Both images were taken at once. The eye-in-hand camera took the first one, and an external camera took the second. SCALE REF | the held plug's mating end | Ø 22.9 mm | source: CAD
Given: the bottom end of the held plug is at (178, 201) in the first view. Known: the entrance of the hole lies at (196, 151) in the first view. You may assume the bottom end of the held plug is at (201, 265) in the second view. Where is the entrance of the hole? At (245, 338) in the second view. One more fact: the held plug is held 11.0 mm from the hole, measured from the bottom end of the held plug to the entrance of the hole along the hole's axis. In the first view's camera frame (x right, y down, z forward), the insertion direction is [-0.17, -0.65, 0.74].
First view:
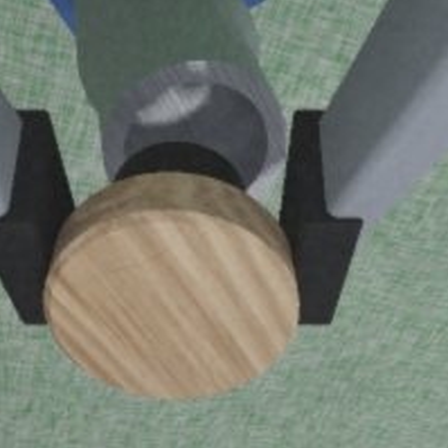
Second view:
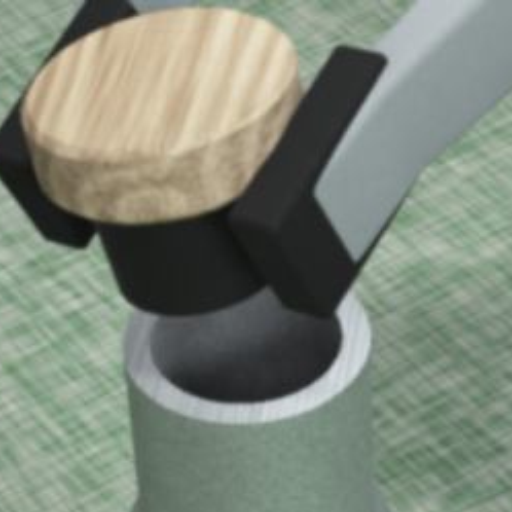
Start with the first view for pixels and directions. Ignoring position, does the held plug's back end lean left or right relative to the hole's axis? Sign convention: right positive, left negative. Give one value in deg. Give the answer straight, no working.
-9
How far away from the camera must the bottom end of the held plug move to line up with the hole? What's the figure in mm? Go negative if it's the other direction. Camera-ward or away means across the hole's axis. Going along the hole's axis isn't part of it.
-1.1
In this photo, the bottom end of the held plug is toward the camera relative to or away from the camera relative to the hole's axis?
Away
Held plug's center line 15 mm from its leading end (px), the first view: (175, 263)
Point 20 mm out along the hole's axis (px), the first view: (217, 221)
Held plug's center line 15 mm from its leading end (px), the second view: (175, 160)
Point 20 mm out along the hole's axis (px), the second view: (237, 209)
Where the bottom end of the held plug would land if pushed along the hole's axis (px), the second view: (206, 334)
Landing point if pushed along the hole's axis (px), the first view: (170, 164)
